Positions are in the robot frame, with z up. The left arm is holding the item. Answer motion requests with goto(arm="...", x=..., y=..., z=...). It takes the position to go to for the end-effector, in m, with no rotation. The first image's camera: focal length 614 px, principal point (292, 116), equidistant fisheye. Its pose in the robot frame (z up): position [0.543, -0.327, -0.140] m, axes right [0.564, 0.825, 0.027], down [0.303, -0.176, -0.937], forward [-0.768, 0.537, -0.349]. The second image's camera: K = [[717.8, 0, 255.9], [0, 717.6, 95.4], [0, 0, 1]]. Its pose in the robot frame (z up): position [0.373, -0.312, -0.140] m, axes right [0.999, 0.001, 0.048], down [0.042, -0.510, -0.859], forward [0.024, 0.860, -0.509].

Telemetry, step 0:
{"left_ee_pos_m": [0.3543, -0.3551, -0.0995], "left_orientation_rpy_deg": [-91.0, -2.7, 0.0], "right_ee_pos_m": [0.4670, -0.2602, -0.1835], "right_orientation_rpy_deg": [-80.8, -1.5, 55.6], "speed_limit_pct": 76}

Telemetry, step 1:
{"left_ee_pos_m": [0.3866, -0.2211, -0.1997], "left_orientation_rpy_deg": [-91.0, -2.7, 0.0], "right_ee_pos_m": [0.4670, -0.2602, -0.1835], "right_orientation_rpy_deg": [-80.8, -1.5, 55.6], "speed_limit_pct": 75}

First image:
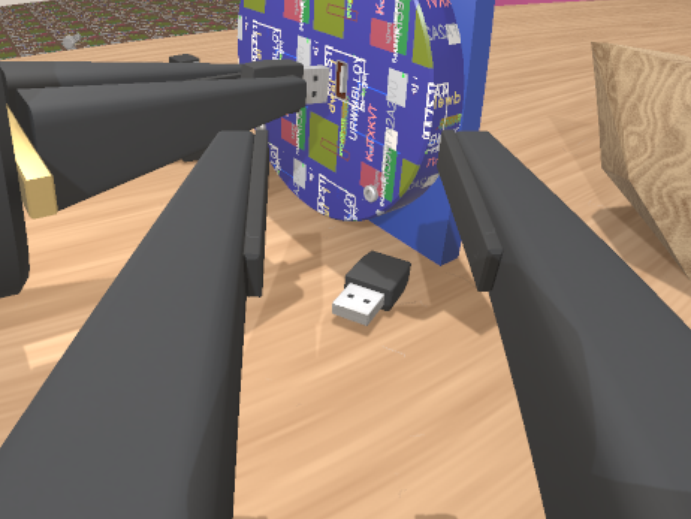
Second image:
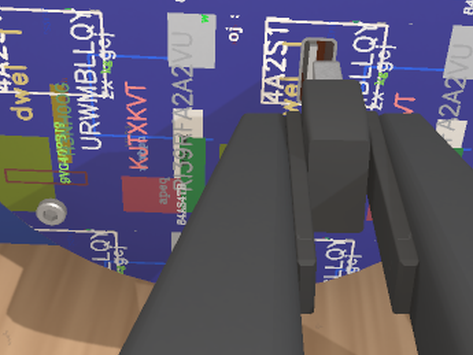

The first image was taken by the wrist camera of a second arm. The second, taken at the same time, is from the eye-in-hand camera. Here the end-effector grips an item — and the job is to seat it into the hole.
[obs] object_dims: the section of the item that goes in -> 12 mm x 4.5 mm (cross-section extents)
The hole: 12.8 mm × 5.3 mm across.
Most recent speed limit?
75%
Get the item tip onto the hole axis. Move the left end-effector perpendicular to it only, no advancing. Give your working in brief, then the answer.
Now at [0.3866, -0.2211, -0.1997]
Move by [-0.0008, 0.0000, -0.0003]
x: 0.3866 - 0.0008 = 0.3858
y: -0.2211 + 0.0000 = -0.2211
z: -0.1997 - 0.0003 = -0.2000
Answer: goto(arm="left", x=0.3858, y=-0.2211, z=-0.2000)
